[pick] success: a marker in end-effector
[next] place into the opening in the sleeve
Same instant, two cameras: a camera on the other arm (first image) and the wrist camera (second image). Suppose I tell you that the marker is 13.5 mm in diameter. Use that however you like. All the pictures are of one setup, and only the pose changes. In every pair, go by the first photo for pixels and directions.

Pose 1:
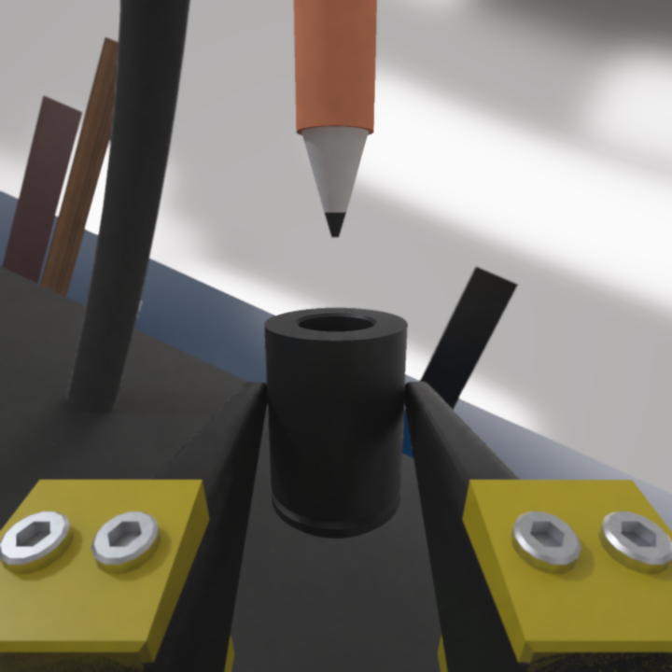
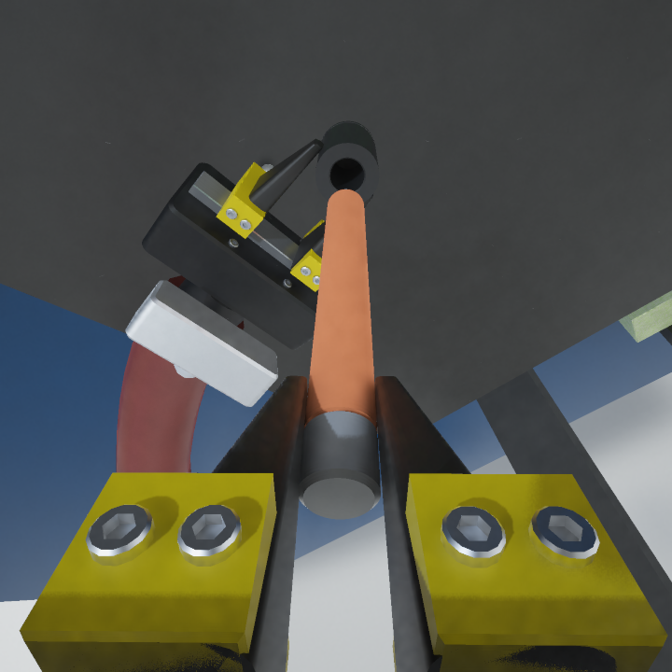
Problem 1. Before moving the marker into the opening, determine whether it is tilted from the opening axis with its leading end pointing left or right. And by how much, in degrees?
0.0°
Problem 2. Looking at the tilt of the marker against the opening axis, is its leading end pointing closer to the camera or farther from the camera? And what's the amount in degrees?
0.0°
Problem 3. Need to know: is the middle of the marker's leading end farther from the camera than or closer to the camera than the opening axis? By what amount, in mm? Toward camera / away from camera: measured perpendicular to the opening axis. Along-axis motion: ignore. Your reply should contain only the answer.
closer, 0.3 mm
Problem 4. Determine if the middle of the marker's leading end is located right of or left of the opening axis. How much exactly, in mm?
left, 0.1 mm
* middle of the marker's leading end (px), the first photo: (335, 237)
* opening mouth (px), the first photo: (336, 321)
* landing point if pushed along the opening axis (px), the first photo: (335, 321)

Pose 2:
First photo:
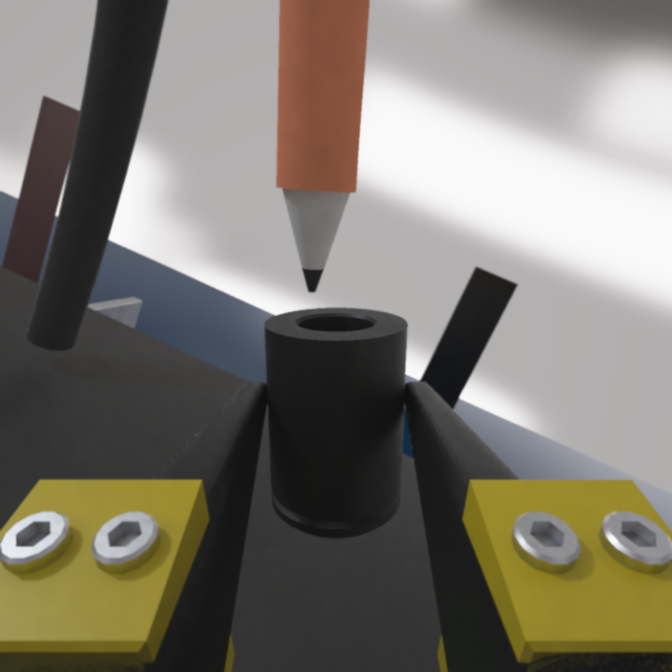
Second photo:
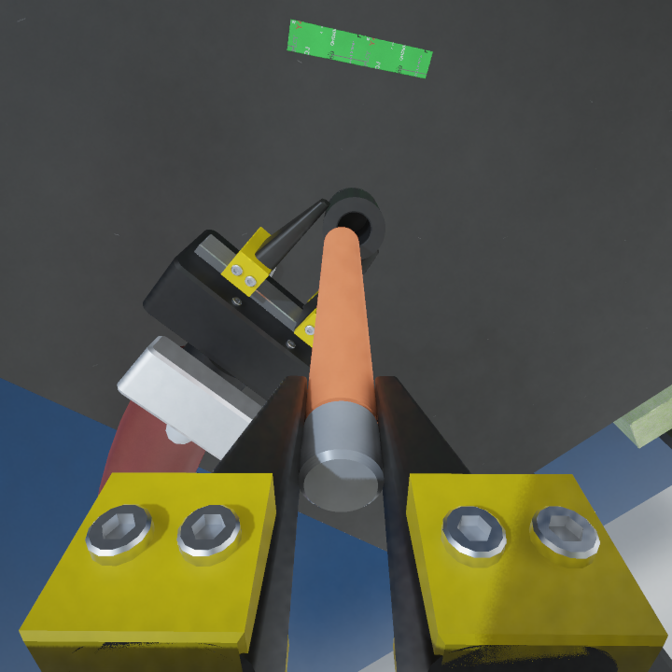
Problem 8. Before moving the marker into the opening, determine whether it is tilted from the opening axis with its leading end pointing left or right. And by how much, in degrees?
left, 3.4°
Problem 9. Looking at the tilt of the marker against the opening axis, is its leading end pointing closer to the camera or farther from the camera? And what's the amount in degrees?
farther, 4.0°
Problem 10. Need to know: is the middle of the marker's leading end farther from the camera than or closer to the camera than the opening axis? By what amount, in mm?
closer, 3.0 mm
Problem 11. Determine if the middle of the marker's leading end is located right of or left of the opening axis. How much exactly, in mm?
left, 4.5 mm
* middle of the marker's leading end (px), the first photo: (311, 291)
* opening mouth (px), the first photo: (336, 321)
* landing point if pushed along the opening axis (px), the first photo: (312, 325)

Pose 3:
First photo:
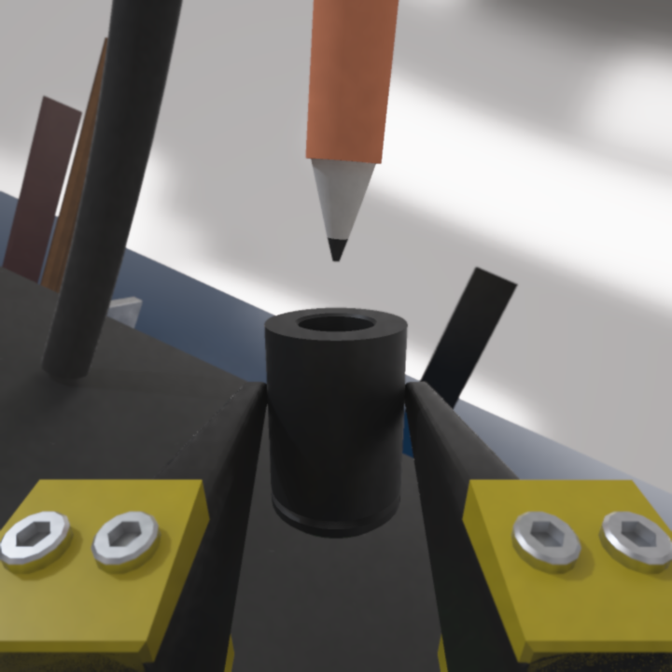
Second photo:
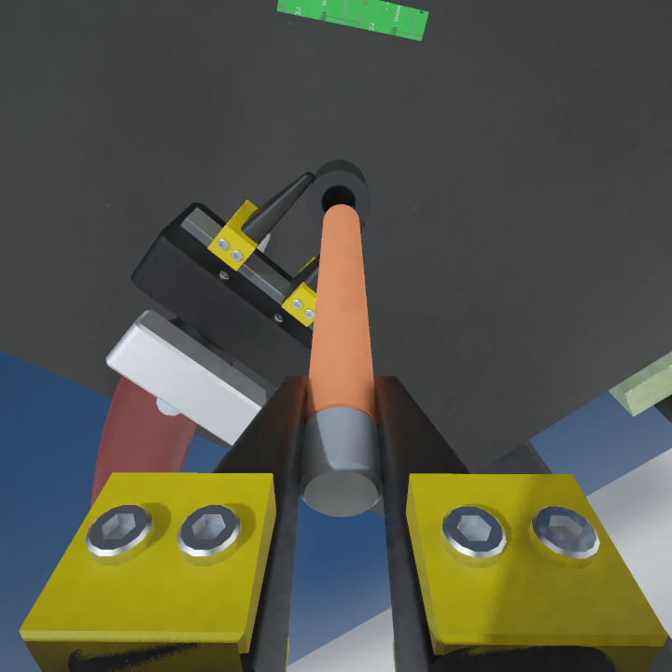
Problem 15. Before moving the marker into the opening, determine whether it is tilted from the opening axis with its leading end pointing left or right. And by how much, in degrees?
left, 4.4°
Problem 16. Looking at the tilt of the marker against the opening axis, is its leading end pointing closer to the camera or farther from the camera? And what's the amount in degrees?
farther, 4.9°
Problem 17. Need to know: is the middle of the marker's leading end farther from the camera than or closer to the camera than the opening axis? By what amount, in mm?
farther, 1.6 mm
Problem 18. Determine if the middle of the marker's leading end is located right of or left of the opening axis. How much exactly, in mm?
0.0 mm
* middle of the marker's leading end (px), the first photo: (336, 261)
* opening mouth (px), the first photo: (336, 321)
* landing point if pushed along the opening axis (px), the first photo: (336, 319)

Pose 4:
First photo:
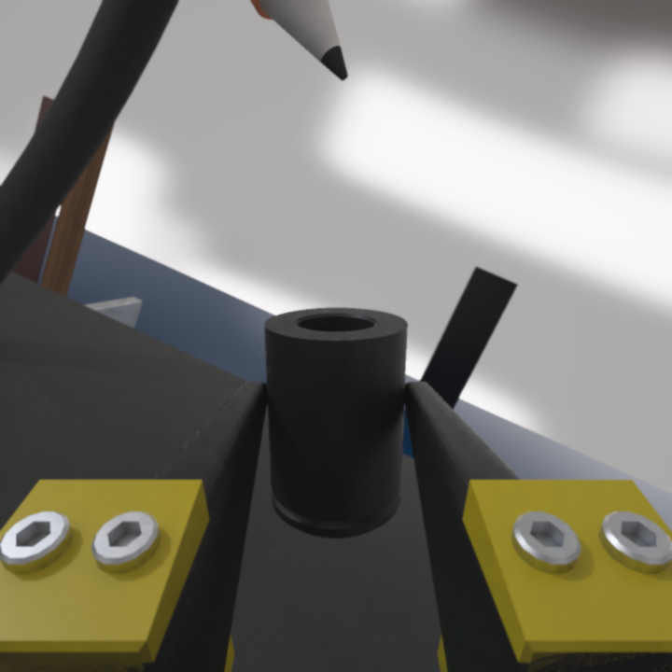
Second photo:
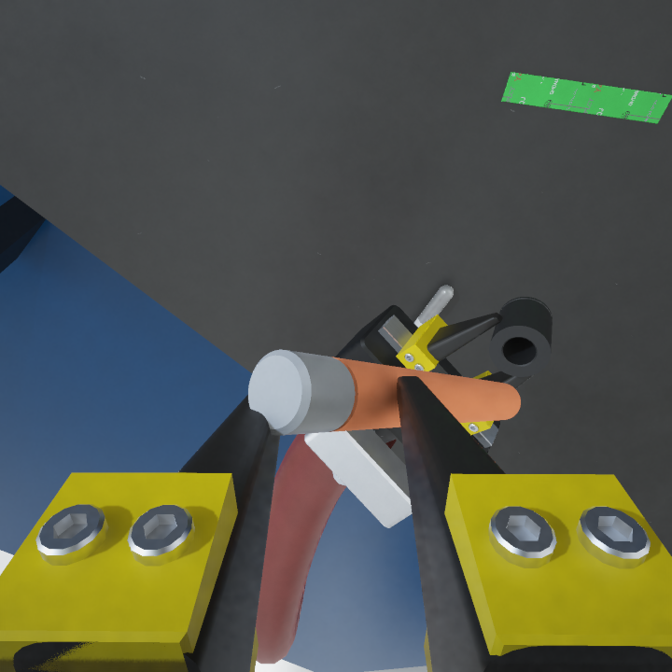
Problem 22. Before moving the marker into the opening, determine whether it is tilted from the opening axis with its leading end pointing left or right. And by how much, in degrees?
right, 32.0°
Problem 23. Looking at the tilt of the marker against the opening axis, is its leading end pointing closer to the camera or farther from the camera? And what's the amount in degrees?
closer, 11.6°
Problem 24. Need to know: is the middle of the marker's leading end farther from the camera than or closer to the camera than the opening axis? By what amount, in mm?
farther, 0.8 mm
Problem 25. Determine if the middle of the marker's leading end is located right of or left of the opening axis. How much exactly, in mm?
right, 1.5 mm
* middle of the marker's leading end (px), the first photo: (344, 77)
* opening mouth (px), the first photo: (336, 321)
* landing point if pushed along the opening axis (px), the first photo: (343, 320)

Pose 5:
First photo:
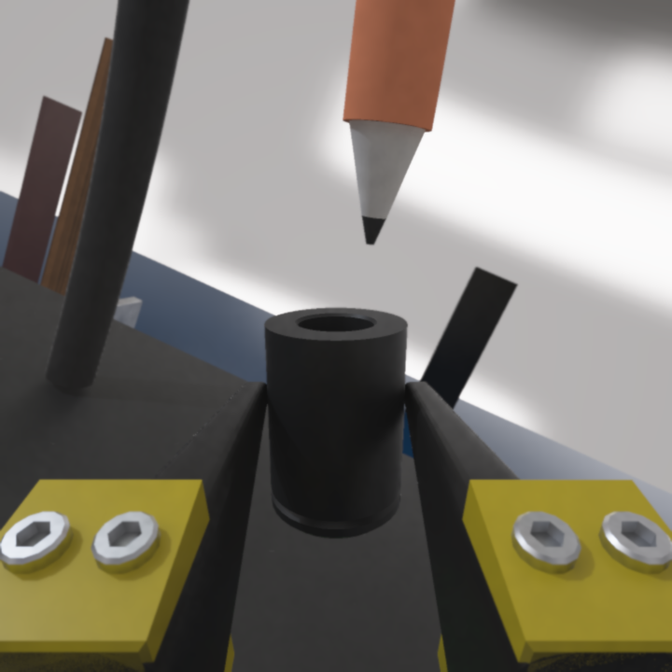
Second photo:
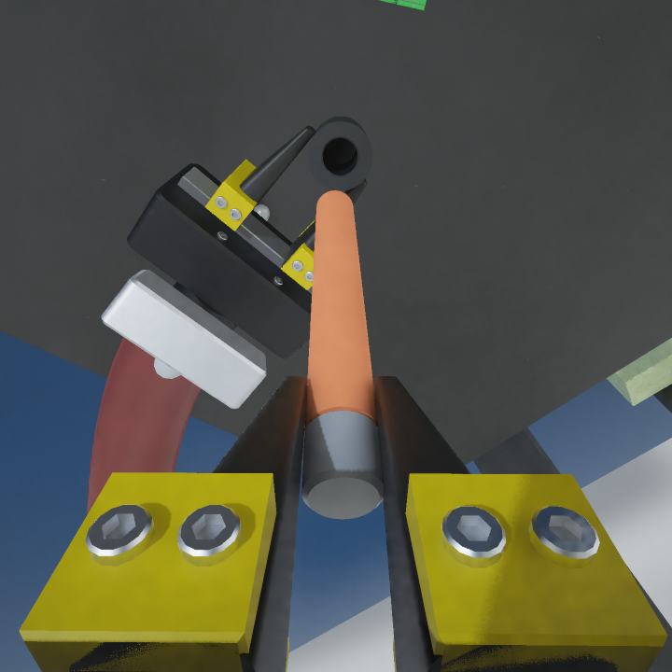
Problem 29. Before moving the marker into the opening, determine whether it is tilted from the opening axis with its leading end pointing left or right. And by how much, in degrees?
left, 7.0°
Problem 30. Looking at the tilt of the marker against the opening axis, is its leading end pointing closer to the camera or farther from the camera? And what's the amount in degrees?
farther, 5.4°
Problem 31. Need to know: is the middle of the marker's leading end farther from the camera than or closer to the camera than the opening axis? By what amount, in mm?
closer, 9.4 mm
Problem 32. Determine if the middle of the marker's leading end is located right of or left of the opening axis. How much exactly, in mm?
right, 5.9 mm
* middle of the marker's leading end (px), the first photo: (370, 244)
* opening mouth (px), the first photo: (336, 321)
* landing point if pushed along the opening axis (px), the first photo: (368, 334)

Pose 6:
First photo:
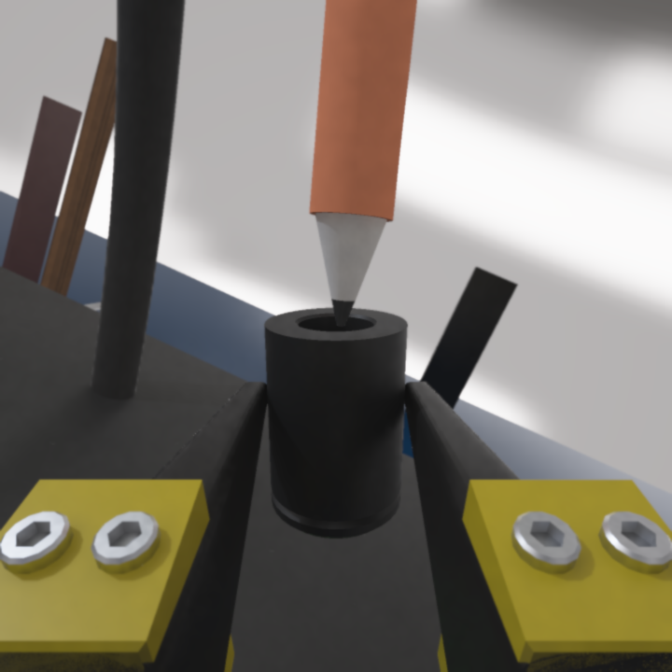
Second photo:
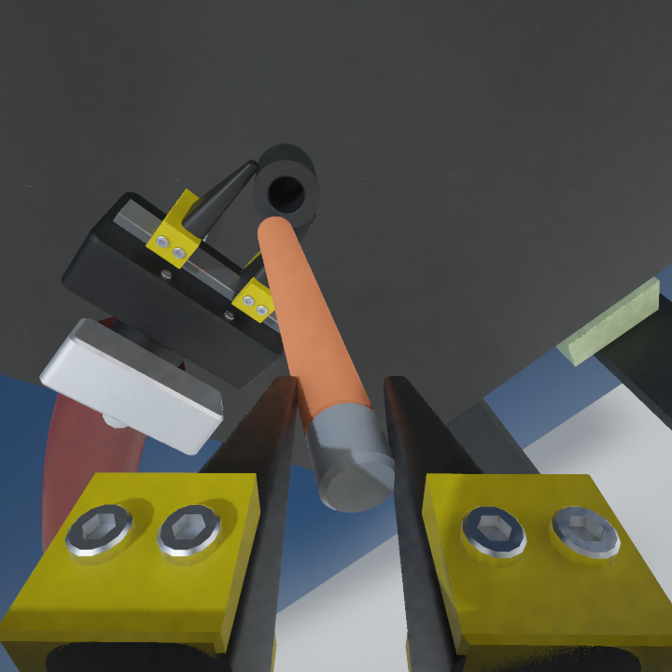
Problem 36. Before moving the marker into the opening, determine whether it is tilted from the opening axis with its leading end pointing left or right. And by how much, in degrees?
left, 5.2°
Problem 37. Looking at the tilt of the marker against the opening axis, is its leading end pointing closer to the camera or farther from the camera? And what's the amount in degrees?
closer, 4.9°
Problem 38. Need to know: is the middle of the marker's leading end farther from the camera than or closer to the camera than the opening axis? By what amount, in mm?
closer, 11.3 mm
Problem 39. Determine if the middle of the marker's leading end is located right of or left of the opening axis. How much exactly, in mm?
right, 0.9 mm
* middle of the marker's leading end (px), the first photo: (340, 325)
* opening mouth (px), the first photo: (336, 321)
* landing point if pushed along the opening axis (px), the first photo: (340, 336)
